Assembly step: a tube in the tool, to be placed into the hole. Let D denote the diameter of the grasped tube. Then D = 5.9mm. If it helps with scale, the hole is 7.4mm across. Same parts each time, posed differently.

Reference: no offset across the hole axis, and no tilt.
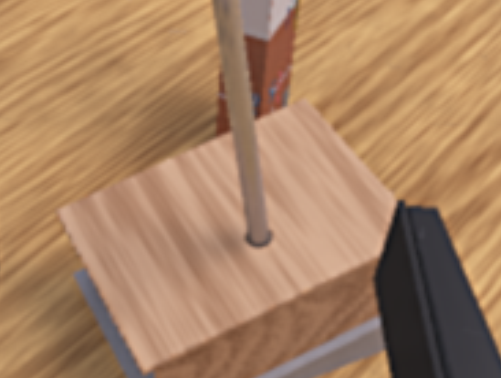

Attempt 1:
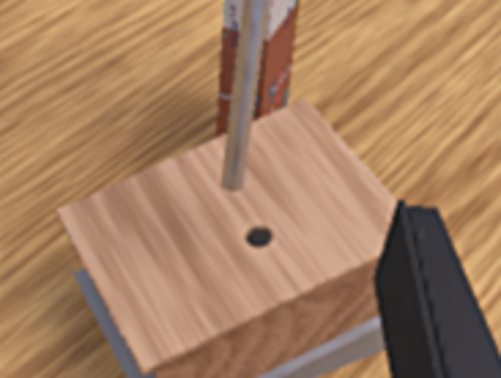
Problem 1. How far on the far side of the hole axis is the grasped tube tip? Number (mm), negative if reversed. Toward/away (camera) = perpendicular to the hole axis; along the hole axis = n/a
+3.8
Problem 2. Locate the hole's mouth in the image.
(258, 236)
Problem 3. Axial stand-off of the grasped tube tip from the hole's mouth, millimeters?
17.3 mm

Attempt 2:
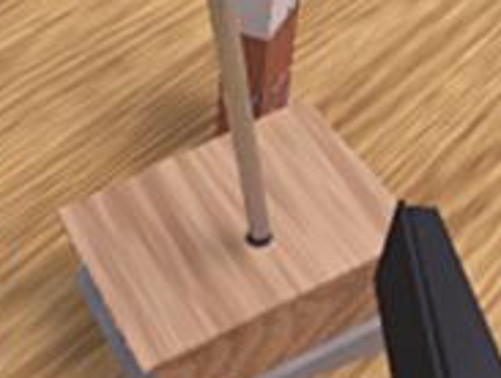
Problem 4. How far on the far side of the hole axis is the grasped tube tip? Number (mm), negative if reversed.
-0.4
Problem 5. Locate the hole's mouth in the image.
(258, 236)
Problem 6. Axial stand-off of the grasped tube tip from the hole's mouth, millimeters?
3.1 mm
